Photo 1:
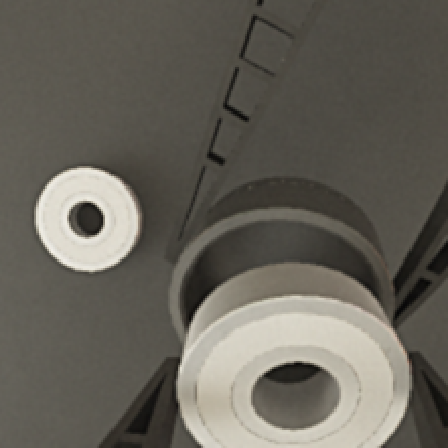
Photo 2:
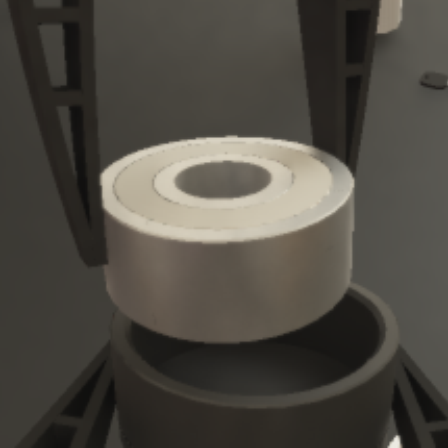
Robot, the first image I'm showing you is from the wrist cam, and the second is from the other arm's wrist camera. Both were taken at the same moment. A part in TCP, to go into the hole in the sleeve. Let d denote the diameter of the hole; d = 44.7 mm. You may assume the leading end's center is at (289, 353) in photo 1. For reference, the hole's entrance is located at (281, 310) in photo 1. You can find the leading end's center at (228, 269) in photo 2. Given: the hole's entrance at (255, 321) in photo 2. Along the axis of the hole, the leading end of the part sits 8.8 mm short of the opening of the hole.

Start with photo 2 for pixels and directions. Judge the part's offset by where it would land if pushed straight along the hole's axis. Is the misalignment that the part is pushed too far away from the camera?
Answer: Yes

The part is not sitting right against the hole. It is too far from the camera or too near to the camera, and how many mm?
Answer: Too far from the camera, by 4.5 mm.

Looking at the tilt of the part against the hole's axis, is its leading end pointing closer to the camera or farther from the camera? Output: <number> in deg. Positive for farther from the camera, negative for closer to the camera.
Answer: +7

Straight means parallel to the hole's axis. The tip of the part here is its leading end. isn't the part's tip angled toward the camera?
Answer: no

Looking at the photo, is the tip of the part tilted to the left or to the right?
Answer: To the right.

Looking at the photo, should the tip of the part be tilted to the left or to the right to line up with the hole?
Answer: To the left.
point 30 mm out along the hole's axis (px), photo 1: (273, 385)
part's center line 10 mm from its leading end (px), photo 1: (292, 375)
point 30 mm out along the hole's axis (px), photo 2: (257, 168)
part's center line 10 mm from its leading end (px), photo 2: (225, 222)
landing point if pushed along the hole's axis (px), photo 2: (228, 309)
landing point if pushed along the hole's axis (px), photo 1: (291, 333)

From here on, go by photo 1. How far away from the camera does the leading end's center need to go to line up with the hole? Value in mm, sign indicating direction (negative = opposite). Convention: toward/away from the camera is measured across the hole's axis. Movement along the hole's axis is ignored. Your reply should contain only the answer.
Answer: -6.1
